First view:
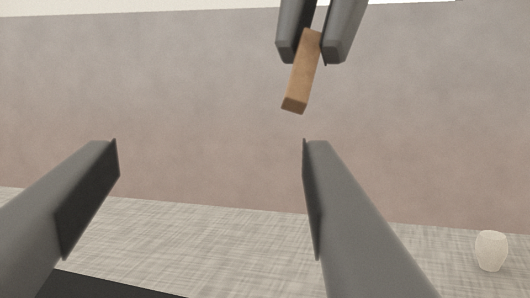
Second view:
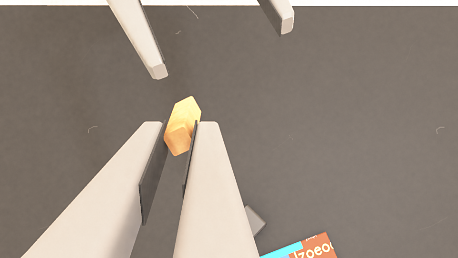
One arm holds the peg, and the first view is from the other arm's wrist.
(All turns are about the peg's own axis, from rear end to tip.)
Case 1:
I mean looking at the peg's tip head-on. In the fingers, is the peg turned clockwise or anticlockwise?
Clockwise
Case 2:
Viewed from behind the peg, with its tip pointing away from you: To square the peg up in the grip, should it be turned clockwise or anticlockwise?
Clockwise
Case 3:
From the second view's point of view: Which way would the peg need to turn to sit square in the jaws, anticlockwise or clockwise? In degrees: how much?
27° clockwise
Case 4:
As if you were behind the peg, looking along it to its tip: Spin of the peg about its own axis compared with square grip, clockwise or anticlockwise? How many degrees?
27° anticlockwise
